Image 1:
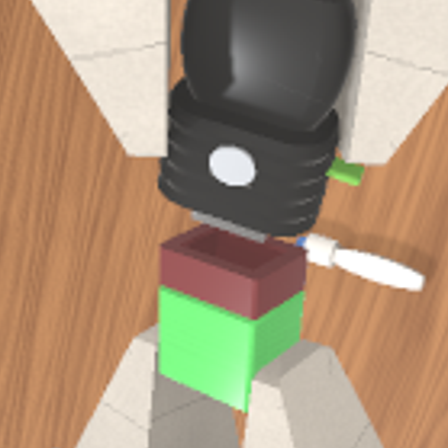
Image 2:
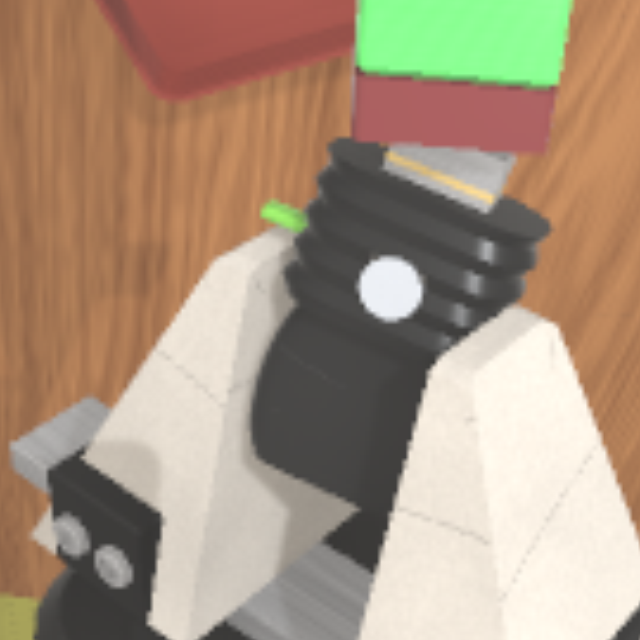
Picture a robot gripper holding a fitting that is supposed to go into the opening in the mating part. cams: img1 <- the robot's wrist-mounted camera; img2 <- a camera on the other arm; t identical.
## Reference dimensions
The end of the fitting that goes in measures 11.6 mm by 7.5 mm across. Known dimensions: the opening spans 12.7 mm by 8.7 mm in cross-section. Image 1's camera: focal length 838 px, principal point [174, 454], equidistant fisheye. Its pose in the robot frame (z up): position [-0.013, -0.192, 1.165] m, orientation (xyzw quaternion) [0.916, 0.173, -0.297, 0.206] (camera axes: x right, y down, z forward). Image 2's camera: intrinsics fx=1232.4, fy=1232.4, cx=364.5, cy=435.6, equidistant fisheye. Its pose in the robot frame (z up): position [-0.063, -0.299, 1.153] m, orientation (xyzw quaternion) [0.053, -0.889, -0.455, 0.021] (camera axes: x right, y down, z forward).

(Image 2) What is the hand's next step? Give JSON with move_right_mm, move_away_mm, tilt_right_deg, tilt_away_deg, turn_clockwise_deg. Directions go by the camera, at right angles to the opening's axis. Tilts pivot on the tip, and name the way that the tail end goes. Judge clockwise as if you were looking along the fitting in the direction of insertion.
{"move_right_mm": -1.7, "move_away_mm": -3.1, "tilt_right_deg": 14, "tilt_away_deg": 15, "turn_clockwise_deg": 18}

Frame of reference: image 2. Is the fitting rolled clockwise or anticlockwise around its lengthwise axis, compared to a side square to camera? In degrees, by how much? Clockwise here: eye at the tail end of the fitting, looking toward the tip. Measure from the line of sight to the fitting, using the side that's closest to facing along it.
7 degrees anticlockwise

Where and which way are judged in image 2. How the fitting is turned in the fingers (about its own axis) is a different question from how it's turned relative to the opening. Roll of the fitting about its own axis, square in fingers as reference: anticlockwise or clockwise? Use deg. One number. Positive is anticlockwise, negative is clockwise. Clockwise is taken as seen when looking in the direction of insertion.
-21
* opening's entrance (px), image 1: [234, 247]
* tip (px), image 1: [235, 217]
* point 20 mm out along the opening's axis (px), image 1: [239, 122]
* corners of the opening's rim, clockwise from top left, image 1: [183, 244], [217, 228], [284, 250], [252, 268]
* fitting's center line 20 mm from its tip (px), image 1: [254, 113]
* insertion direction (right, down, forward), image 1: [-0.01, 0.78, 0.63]
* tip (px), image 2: [460, 136]
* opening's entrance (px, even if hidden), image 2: [445, 114]
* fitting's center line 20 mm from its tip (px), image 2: [392, 307]
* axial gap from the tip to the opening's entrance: 4 mm
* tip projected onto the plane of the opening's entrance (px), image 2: [464, 104]
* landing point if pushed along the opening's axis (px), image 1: [234, 237]
